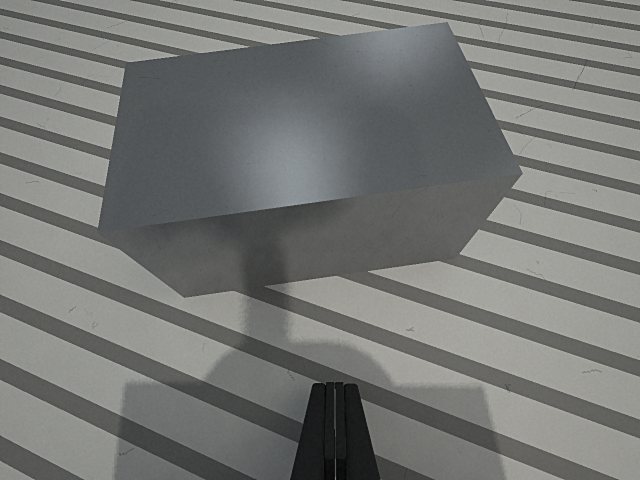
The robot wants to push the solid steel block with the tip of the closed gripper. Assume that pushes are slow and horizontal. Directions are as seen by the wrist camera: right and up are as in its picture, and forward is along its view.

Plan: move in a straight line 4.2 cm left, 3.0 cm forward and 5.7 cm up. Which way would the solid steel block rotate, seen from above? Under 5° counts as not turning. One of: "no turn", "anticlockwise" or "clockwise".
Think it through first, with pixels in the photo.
The push goes from [334, 394] to [223, 214].
In the photo, it goes mostly up.
The center of mass is at [306, 169]. Projected to the push's height, it's at [309, 198].
The push's line passes left of the center of mass.
Pushing up, left of the center of mass, turns it clockwise.
Answer: clockwise

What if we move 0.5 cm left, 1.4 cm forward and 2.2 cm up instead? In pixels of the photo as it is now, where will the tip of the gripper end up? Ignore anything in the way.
[318, 311]
